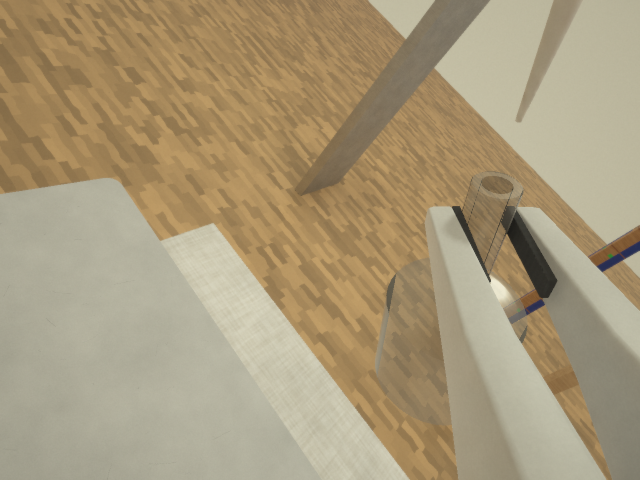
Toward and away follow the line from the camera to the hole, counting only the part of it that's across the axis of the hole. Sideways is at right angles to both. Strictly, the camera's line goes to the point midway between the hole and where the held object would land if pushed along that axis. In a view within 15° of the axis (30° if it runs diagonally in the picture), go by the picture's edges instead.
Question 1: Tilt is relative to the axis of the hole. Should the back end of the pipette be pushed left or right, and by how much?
Left, 3°
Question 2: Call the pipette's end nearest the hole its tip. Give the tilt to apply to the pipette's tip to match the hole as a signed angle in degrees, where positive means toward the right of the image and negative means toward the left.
+3°
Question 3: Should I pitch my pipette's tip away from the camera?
No.
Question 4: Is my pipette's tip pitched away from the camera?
Yes.
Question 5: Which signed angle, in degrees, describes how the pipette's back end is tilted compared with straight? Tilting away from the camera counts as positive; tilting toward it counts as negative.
-6°
